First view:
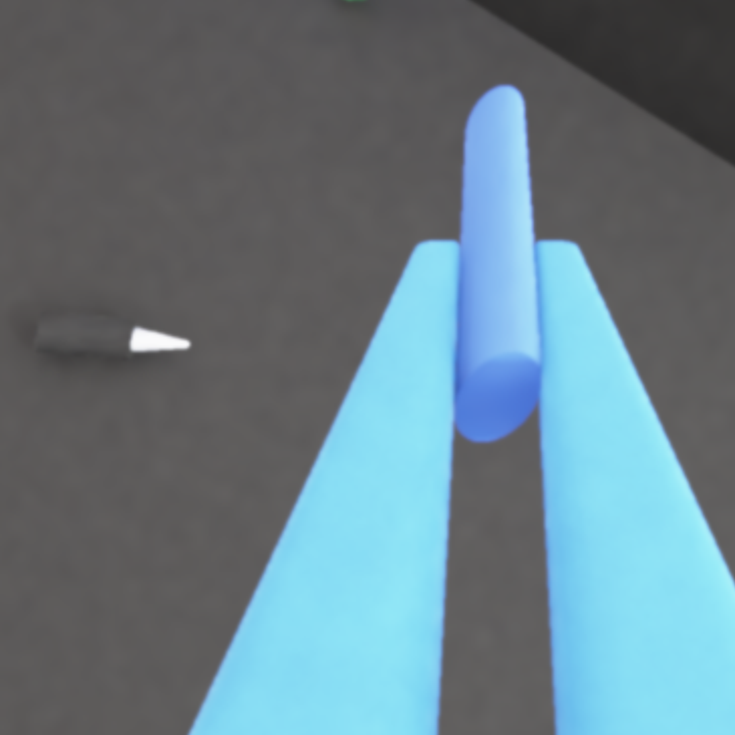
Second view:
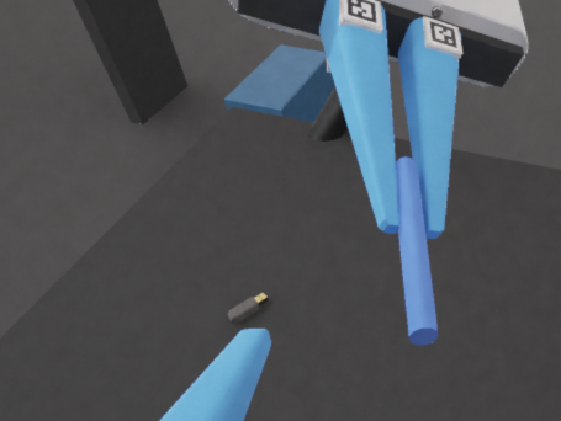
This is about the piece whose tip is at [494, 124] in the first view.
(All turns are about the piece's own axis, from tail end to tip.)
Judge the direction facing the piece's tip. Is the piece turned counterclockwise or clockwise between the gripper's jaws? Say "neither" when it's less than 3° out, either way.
Counterclockwise
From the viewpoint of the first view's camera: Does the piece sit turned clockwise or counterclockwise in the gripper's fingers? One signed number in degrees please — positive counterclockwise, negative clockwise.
-21
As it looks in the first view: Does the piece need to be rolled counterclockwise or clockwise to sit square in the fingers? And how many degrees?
21° counterclockwise
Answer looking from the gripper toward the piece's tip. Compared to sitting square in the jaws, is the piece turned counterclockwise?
No
